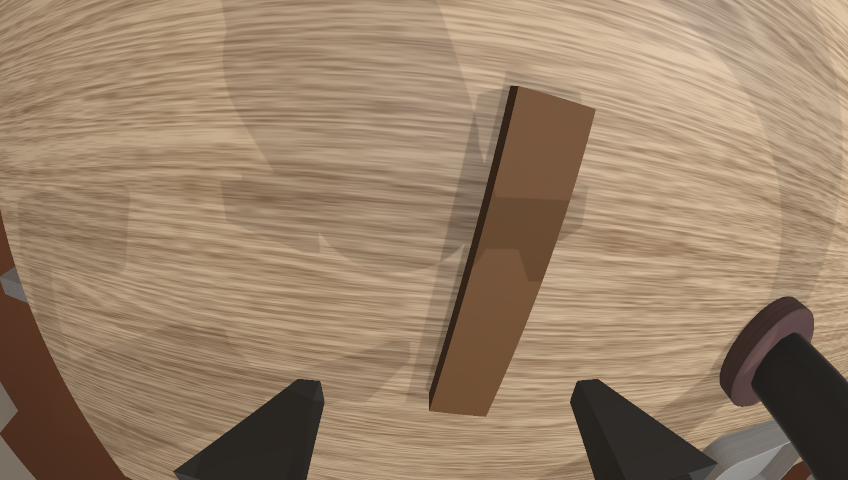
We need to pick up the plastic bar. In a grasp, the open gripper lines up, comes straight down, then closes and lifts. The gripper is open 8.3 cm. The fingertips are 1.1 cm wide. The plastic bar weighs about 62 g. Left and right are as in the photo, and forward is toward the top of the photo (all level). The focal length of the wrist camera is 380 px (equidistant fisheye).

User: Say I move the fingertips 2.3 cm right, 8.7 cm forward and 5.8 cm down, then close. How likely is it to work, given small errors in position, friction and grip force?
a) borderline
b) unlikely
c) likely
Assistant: c

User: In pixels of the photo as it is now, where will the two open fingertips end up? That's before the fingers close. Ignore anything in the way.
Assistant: [396, 92] and [608, 107]

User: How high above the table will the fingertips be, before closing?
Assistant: 0.8 cm

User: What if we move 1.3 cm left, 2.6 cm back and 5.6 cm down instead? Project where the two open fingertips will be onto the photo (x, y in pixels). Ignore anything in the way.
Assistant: [329, 345] and [500, 349]

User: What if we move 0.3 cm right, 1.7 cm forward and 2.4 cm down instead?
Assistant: [337, 308] and [569, 309]
